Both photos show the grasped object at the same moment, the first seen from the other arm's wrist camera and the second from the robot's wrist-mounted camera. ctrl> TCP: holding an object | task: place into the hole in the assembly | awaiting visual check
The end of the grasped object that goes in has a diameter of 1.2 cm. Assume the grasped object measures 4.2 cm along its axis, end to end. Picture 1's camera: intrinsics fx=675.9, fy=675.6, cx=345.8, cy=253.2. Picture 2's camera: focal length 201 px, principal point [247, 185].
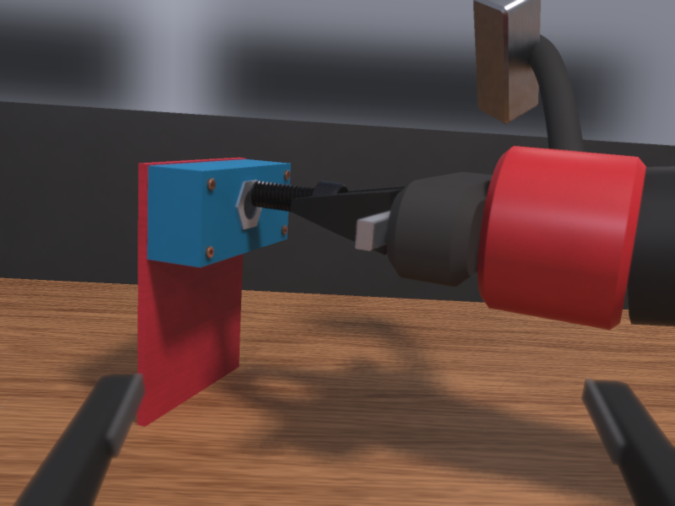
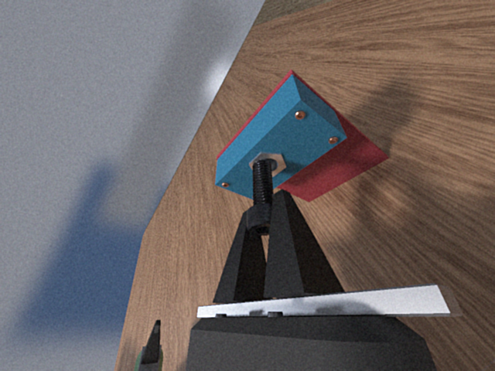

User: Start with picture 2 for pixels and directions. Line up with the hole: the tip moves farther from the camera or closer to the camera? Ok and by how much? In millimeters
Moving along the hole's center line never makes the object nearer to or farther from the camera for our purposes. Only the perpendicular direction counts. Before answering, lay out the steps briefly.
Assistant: Picture 2: tip at [261, 165], hole at [267, 165]
Picture 1: tip at [256, 193], hole at [251, 204]
Let g be the gap along the axis, d the offset away from picture 2's camera, and s the offset to the right in picture 2
s ≈ -3.7 mm
In picture 2 it looks -0.7 mm out along the axis: 0.75 g + 0.67 d + 0.01 s = -0.7
In picture 1 it looks 1.6 mm out along the axis: 0.88 g - 0.28 d + 0.37 s = 1.6
Solving: g = 2.3 mm, d = -3.5 mm
Answer: Farther, 3.5 mm
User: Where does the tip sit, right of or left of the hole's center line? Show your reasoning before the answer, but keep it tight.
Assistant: Tip at [261, 165], hole at [267, 165]
Gap along the axis ≈ 2.3 mm
Pushed straight in, it lands at [261, 162]
Its miss has a component of 5.9 px left
Scale that way ≈ 1.59 px/mm
Offset = 5.9 / 1.59 = 3.7 mm
Answer: Left
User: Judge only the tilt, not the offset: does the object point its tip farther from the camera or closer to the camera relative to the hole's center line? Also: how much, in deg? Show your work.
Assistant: If it were straight, the object would be seen about 48° from end-on
It's seen about 51° from end-on
Its back end leans 51 - 48 = 3° farther from the camera, so its tip points closer to the camera
Answer: Closer, 3°
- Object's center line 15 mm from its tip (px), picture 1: [285, 197]
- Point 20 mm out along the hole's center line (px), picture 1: [291, 209]
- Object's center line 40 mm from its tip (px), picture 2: [264, 226]
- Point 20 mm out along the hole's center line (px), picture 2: [270, 191]
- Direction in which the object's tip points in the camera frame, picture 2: [0.00, -0.83, 0.55]
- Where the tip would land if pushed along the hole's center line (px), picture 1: [251, 193]
